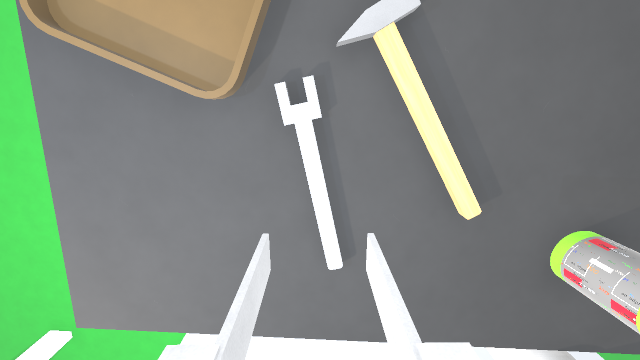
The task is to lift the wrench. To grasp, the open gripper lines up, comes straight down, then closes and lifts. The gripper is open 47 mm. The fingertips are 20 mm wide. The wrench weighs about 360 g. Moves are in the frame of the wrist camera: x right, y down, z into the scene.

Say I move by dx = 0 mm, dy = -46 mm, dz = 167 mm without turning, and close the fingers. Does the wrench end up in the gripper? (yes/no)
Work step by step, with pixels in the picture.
Open fingertips: [297, 170] and [340, 170]
Their height above the table: 5 mm
Way in: clear.
The fingers overlap it by 5 mm from their tips.
Width at the pads: 32 mm
Once gripped, the pads press on it head-on.
Weight: about 360 g
Center of mass: [314, 172], 3 mm horizontally from the middle of where it's gripped
The pads can hold that.
Answer: yes
